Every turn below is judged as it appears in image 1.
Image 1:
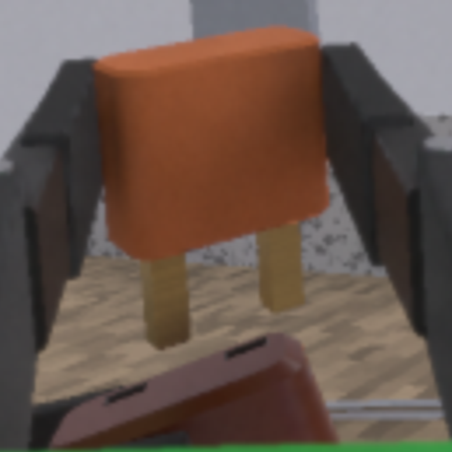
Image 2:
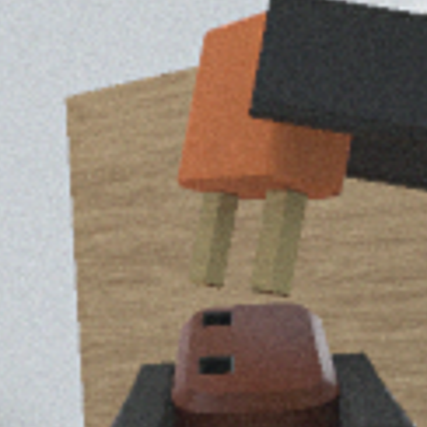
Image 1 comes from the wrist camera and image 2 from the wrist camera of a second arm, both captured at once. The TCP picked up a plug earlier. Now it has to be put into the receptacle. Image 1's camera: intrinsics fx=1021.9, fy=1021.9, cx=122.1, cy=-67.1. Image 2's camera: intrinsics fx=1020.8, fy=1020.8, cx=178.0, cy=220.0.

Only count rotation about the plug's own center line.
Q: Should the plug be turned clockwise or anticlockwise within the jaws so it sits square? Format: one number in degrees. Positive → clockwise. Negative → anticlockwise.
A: 29
